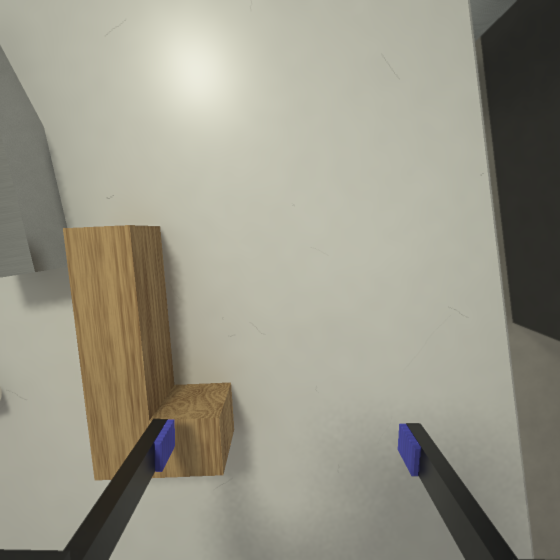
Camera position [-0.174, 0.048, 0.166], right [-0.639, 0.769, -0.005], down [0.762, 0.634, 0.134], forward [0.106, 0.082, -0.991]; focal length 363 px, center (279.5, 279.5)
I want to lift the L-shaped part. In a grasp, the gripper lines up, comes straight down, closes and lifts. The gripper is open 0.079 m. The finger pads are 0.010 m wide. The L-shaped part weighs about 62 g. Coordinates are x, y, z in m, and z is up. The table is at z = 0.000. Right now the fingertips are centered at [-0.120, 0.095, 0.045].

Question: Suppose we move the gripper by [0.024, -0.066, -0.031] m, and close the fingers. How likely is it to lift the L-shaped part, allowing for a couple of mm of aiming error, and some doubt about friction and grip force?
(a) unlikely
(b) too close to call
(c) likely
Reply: c

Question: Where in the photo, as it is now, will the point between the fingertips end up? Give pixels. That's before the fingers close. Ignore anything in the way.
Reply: [131, 342]

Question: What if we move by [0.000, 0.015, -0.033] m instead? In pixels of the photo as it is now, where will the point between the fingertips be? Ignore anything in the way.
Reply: [310, 413]

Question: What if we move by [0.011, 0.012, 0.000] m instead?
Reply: [292, 476]
